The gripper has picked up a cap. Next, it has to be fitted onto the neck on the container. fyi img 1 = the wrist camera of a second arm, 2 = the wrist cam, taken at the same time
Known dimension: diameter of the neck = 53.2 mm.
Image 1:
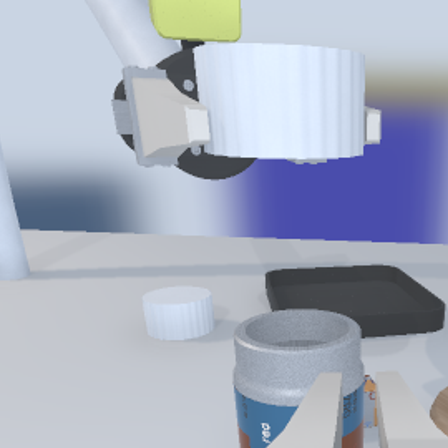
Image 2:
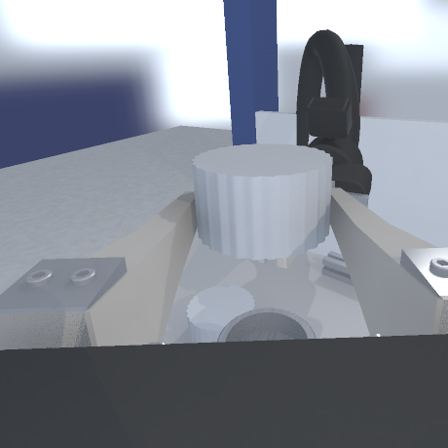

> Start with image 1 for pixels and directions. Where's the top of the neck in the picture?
(297, 327)
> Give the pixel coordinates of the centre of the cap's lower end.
(285, 152)
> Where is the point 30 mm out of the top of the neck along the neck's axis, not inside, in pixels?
(294, 256)
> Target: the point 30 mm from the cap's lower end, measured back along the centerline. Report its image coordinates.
(281, 58)
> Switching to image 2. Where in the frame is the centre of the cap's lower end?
(263, 226)
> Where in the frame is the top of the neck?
(266, 341)
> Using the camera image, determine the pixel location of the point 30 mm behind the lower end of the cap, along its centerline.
(262, 161)
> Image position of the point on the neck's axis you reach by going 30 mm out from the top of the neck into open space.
(264, 293)
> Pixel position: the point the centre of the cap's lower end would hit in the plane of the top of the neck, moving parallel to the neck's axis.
(268, 345)
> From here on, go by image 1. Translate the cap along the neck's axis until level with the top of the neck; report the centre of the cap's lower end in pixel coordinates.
(293, 325)
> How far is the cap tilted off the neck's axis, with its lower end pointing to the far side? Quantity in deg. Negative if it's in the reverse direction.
2
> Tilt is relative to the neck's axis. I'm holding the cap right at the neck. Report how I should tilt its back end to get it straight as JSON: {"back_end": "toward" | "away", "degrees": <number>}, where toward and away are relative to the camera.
{"back_end": "away", "degrees": 2}
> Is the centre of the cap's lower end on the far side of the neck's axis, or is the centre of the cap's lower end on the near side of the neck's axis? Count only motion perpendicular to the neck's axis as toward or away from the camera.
far side
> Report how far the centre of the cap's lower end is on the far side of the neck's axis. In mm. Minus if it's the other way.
2.4
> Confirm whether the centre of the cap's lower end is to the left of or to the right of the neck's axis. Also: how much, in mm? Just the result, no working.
left, 1.7 mm
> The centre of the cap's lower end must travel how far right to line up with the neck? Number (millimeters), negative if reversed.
1.7
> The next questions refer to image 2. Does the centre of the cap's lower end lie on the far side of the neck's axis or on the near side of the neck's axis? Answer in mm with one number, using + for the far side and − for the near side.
-2.9
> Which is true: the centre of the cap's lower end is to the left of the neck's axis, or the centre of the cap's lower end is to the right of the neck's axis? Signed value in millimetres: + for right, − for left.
0.9
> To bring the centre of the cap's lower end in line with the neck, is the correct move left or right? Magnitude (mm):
left, 0.9 mm
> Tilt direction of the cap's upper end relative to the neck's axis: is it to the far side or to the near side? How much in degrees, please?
far side, 2°
